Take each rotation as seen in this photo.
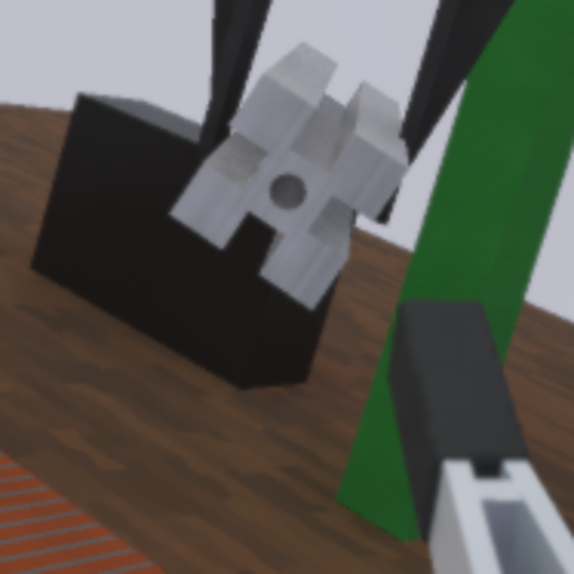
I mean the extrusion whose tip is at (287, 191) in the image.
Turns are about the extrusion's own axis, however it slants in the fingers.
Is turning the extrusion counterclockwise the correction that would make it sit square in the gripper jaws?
yes
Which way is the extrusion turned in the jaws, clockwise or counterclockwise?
clockwise
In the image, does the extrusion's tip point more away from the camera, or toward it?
toward
